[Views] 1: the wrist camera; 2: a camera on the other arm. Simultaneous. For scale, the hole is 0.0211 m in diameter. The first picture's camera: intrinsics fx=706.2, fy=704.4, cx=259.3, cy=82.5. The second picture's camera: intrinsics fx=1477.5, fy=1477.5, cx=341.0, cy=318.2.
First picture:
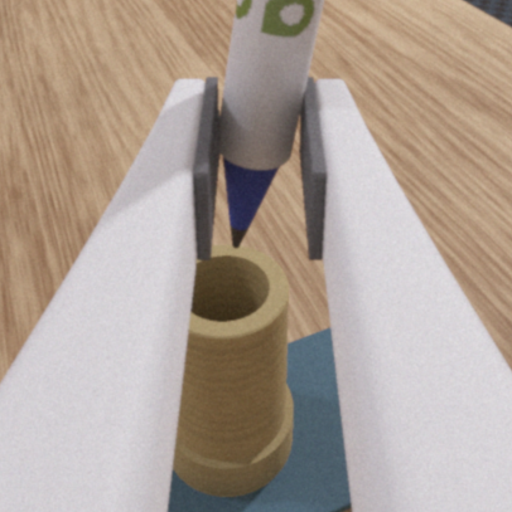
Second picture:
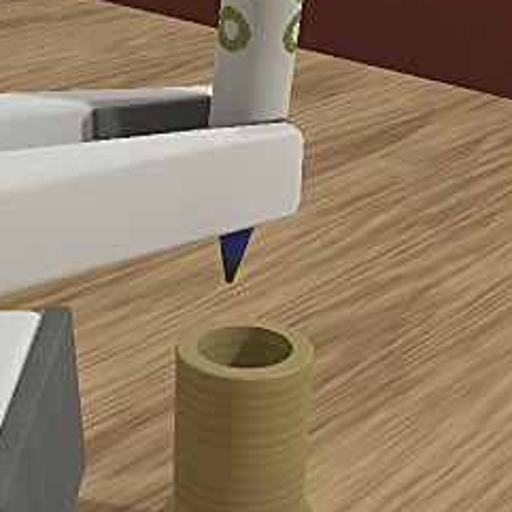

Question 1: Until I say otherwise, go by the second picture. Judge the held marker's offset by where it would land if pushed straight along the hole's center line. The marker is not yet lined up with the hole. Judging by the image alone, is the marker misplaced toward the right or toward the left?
Toward the left
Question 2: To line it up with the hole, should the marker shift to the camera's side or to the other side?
the other side
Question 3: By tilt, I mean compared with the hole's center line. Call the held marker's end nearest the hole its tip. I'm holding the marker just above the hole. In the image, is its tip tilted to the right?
No
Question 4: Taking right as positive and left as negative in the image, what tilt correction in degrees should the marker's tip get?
4°
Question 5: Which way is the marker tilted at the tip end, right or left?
Left
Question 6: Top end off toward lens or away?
toward
